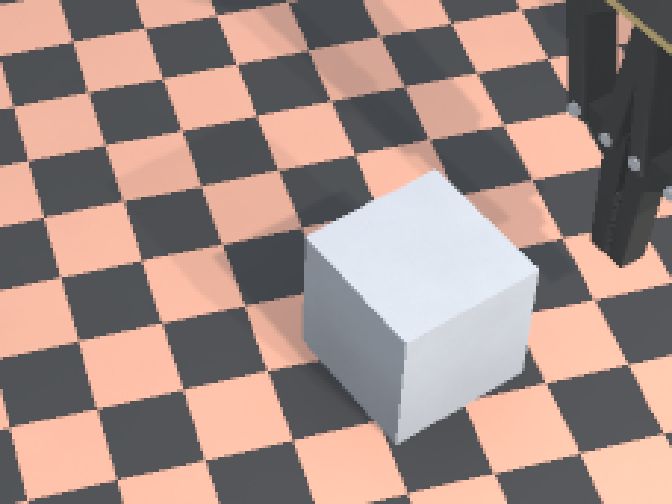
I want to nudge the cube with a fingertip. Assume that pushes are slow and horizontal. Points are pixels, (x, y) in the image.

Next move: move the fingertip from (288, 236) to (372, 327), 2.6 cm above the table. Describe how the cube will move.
It slides, and turns counterclockwise by about 35° (seen from above).
